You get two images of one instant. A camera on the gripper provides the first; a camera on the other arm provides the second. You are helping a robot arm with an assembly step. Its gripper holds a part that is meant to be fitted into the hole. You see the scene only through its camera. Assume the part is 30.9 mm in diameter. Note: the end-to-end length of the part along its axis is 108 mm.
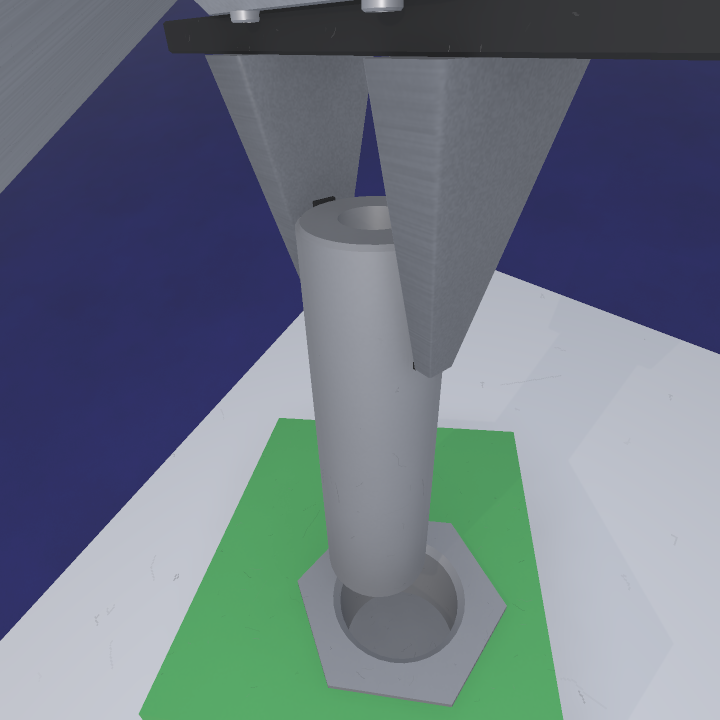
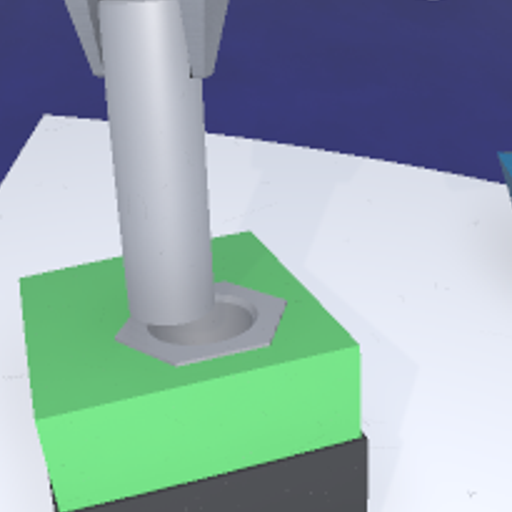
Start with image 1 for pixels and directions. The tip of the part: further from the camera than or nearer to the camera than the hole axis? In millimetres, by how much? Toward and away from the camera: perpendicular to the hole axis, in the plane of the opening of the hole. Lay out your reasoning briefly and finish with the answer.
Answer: Image 1: tip at (377, 550), hole at (398, 592)
Image 2: tip at (171, 304), hole at (202, 318)
Let g be the gap along the axis, d the offset away from image 1's camera, and s the offset to the right in image 1
s ≈ -6.0 mm
In image 1 it looks 12.3 mm out along the axis: 0.52 g + 0.85 d + 0.03 s = 12.3
In image 2 it looks 6.1 mm out along the axis: 0.9 g + 0.41 d + 0.15 s = 6.1
Solving: g = 1.5 mm, d = 13.8 mm
Final answer: further, 13.8 mm
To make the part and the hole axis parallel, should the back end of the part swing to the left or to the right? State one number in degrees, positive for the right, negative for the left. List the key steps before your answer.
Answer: Tip at (377, 550)
50 mm back along its center line: (376, 436)
If it were straight, that would be at (370, 431)
The difference has a component of 6.1 px to the right
At about 3.78 px/mm, that's 6.1 / 3.78 = 1.6 mm
Its back end leans asin(1.6 / 50) = 2° that way, so its tip points to the left
Final answer: -2
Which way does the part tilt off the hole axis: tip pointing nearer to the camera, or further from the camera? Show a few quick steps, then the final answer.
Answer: If it were straight, the part would be seen about 36° from end-on
It's seen about 33° from end-on
Its back end leans 36 - 33 = 3° nearer to the camera, so its tip points further from the camera
Final answer: further
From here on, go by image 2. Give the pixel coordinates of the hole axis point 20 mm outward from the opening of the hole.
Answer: (195, 264)
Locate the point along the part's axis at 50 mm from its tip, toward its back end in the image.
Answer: (160, 170)
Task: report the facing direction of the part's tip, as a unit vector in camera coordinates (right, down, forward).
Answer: [0.04, 0.85, 0.53]
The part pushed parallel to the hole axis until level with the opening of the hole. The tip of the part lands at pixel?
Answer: (172, 308)
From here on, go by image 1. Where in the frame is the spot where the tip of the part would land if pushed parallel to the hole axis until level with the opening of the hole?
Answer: (377, 552)
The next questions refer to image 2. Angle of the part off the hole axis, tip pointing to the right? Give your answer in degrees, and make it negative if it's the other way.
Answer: -3
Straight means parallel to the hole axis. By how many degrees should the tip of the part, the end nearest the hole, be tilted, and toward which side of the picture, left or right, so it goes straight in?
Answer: 3° to the right
